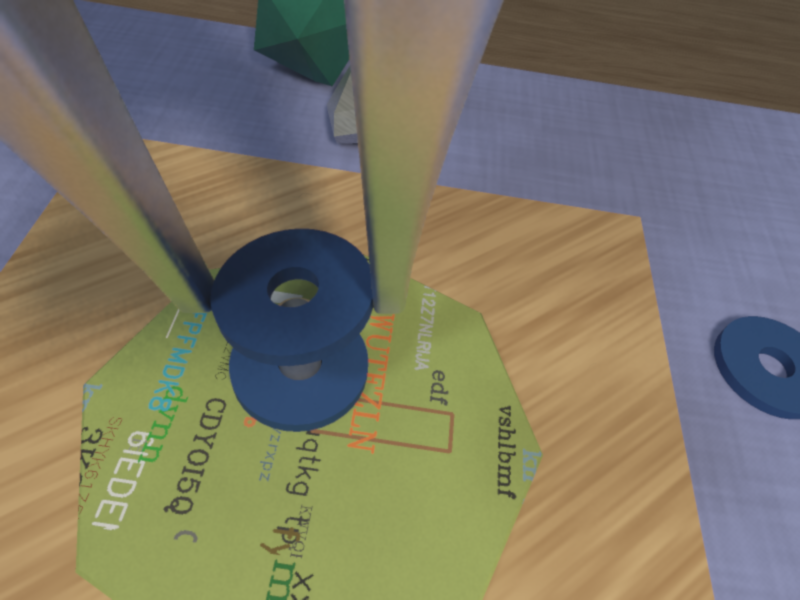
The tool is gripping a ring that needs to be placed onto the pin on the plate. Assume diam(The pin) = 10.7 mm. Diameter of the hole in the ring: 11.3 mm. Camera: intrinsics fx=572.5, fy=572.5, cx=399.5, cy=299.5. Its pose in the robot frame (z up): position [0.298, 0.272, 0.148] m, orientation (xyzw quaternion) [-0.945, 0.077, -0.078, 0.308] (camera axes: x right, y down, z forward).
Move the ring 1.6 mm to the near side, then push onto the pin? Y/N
No. Swing the ring's back end 6° right, pivoting on its lower end. Then make that move, and guide it straight on.
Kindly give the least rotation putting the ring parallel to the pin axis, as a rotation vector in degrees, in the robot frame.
[2, 6, 0]
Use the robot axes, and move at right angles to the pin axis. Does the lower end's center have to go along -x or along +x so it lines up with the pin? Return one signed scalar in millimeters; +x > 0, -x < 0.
-0.2
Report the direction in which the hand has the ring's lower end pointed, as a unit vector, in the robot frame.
[0.10, -0.03, -0.99]
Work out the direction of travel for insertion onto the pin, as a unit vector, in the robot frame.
[0.00, 0.00, -1.00]
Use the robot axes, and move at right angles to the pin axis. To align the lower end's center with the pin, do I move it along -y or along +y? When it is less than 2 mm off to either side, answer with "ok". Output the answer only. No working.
ok
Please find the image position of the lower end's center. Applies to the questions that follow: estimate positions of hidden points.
(295, 298)
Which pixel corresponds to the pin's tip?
(296, 313)
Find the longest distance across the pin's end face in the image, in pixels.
37 px
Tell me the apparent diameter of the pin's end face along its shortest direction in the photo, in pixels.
30 px
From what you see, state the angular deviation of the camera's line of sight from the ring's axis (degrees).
39°
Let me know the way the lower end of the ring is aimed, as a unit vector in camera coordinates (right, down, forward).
[0.00, 0.61, 0.79]
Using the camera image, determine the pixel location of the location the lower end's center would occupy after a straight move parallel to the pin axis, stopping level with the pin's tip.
(296, 307)
